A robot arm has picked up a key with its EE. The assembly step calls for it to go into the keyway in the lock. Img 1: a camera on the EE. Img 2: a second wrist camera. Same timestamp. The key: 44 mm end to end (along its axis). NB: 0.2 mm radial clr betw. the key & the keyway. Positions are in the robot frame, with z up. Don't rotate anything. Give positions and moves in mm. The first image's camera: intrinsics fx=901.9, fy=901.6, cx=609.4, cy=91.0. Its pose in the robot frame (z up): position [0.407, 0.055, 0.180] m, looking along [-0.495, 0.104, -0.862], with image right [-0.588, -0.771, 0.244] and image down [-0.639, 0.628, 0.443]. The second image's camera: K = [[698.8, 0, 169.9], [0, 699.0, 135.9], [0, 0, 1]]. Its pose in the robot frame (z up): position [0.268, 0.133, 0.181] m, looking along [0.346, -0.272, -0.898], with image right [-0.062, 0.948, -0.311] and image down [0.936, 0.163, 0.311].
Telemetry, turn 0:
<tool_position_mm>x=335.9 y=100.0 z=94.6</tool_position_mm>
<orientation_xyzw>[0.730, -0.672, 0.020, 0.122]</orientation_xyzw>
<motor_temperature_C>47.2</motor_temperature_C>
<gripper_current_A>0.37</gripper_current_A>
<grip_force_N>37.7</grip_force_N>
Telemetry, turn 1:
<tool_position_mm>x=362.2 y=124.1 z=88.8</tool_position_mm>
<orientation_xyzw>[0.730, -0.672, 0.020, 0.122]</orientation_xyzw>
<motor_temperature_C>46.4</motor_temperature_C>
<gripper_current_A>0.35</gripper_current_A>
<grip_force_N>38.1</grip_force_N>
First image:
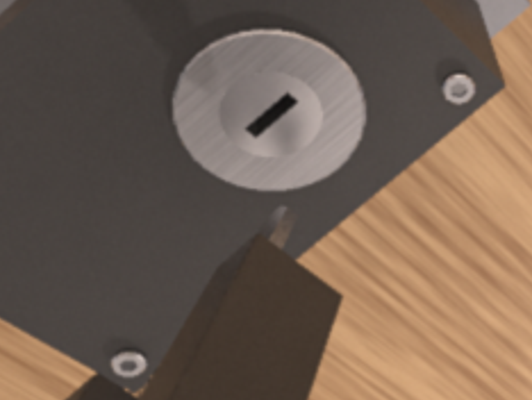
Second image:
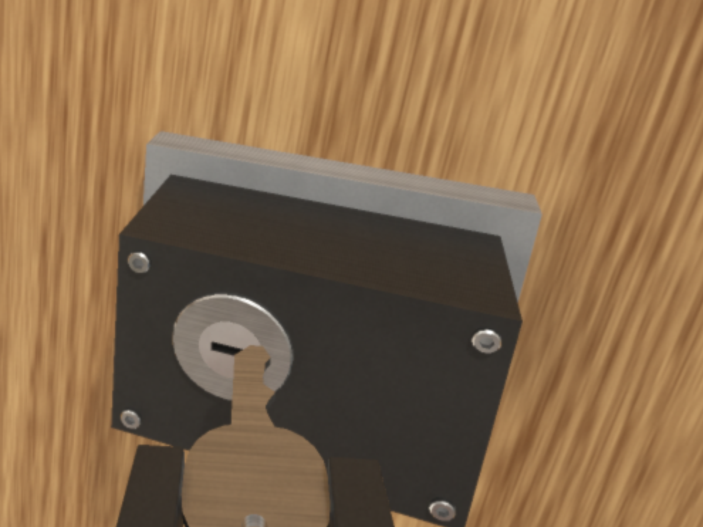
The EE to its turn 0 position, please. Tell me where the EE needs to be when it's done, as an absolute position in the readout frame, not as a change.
x=335.9 y=100.0 z=94.6
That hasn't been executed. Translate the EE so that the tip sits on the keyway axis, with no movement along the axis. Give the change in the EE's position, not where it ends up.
x=9.3 y=-7.0 z=0.0
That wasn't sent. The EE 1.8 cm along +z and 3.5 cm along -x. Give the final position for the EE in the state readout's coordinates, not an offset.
x=327.2 y=124.1 z=106.8
